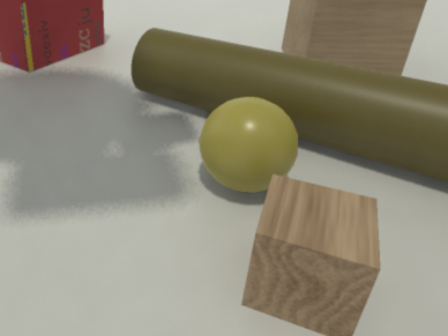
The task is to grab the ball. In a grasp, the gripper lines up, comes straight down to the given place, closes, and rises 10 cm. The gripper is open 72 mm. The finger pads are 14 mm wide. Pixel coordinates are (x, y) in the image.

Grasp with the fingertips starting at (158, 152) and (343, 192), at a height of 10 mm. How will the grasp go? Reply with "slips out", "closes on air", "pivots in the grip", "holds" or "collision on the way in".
holds
